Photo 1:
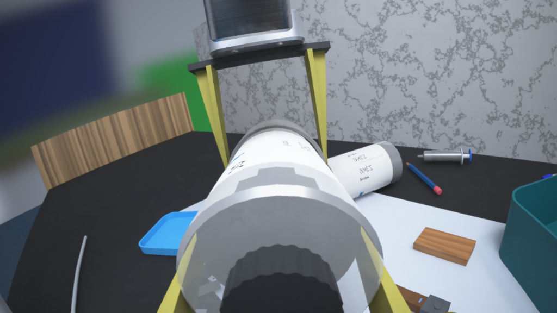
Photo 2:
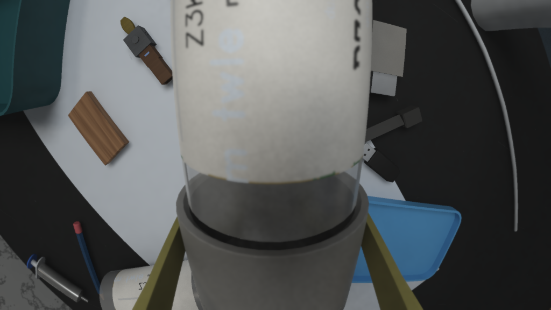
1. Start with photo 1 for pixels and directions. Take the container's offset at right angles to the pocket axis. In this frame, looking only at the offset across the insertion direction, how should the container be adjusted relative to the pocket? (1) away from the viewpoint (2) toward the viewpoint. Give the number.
1
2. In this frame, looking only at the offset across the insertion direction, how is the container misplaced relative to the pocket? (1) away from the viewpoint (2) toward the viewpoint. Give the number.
2
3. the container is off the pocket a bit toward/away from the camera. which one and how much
toward, 5.2 mm
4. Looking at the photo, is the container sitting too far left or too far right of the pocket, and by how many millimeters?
Too far left, 0.7 mm
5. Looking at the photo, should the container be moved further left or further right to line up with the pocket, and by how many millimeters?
Further right, 0.7 mm
